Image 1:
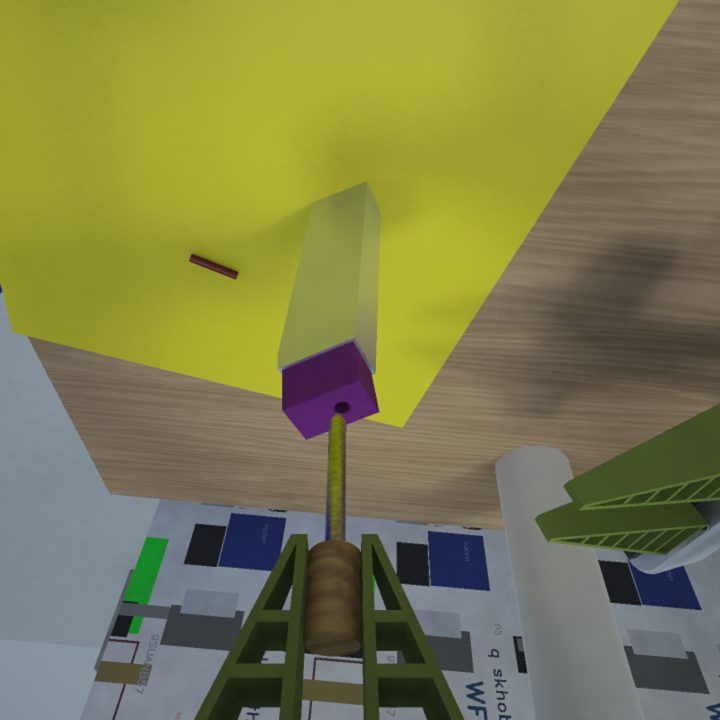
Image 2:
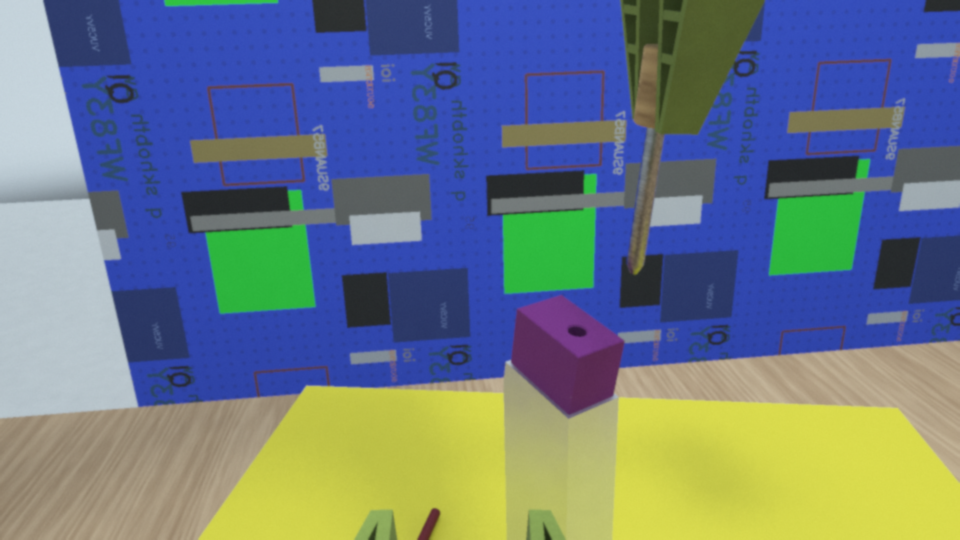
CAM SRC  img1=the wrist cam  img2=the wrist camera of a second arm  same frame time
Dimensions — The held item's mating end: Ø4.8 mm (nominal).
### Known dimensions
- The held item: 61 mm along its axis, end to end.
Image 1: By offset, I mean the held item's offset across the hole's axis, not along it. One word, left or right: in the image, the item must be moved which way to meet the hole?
right

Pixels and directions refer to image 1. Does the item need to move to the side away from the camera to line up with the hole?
Yes

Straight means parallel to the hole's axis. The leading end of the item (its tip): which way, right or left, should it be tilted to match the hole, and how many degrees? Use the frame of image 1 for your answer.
Left, 6°

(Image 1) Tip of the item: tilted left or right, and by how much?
Right by 6°

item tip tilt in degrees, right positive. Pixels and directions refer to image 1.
6
